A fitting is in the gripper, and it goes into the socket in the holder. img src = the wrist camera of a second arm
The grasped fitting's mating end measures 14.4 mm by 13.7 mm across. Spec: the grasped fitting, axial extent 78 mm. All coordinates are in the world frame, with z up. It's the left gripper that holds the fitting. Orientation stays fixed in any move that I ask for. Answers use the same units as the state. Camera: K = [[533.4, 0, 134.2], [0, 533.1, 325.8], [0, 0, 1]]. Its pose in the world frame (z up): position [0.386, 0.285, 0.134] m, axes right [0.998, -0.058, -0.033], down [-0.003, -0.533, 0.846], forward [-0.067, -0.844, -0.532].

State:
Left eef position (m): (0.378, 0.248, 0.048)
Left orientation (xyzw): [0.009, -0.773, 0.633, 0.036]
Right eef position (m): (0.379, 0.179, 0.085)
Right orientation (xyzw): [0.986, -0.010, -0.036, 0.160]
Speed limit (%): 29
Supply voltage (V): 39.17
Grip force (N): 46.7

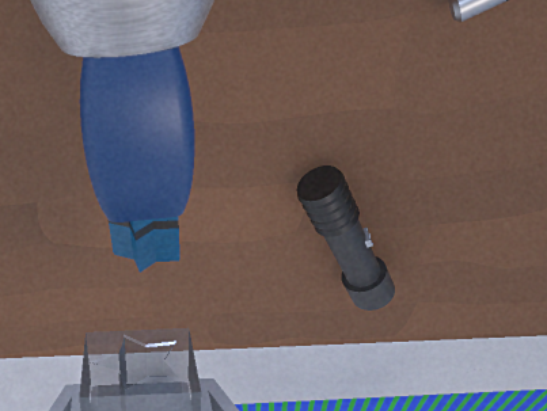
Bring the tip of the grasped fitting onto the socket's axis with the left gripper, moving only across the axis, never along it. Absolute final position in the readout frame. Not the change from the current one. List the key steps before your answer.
Now at (0.378, 0.248, 0.048)
Move by (-0.002, 0.007, 0.016)
x: 0.378 - 0.002 = 0.376
y: 0.248 + 0.007 = 0.255
z: 0.048 + 0.016 = 0.064
So: (0.376, 0.255, 0.064)
